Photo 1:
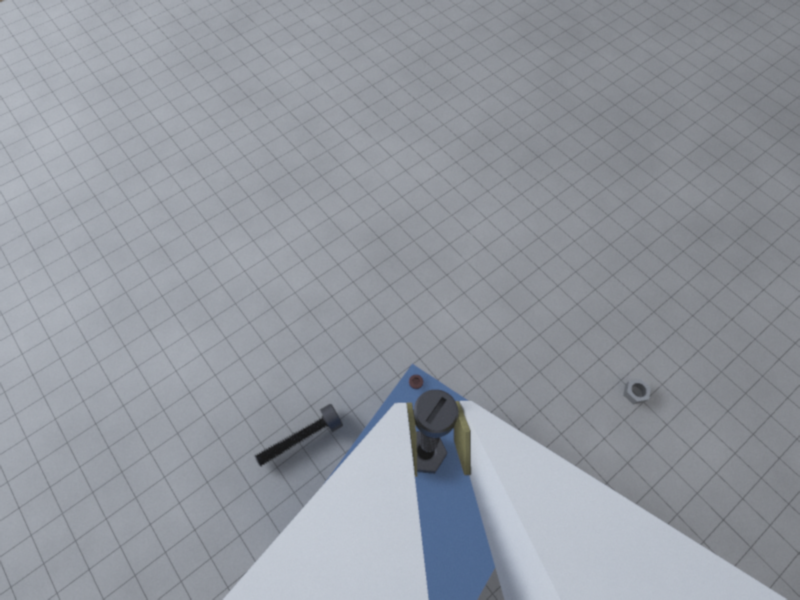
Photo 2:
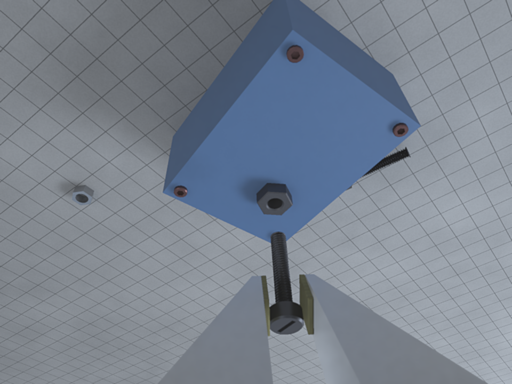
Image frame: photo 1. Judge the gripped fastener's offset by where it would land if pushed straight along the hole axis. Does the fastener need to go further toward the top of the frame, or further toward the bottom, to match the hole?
Further toward the top

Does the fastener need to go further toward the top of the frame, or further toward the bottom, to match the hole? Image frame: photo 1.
Further toward the top

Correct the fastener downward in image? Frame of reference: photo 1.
No
